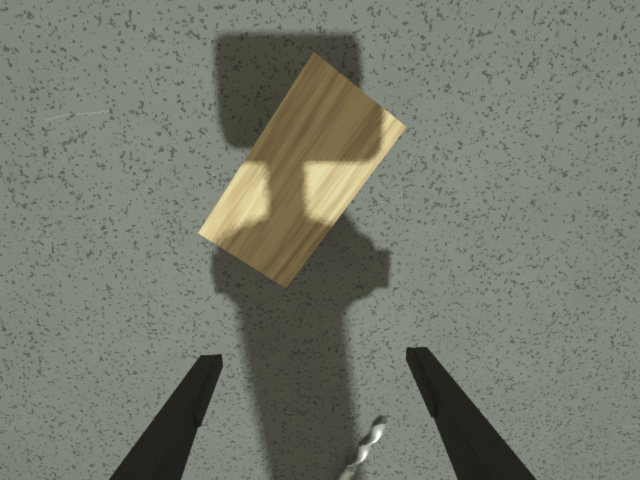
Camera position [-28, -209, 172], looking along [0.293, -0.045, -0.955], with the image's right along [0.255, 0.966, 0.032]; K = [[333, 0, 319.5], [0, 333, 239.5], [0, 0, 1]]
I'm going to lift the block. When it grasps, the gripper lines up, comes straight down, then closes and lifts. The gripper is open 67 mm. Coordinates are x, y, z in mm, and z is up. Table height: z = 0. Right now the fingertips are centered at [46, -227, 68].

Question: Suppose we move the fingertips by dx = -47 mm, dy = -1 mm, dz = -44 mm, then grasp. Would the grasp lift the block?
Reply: Yes.

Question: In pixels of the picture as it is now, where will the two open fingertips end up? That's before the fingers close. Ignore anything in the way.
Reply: [208, 212] and [357, 209]
